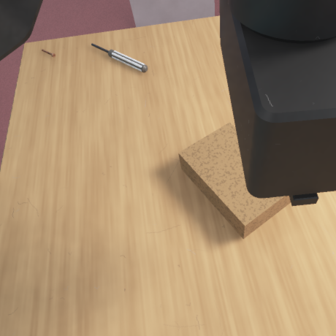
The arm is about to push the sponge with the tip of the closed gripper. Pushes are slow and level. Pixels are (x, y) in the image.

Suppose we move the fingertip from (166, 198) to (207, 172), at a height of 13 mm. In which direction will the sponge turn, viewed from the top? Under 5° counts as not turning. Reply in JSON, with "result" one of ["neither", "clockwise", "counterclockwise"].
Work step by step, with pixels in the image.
In the image, it goes mostly right.
The center of mass is at (236, 176).
The push's line passes above the center of mass.
Pushing right, above the center of mass, turns it clockwise.
Answer: {"result": "clockwise"}
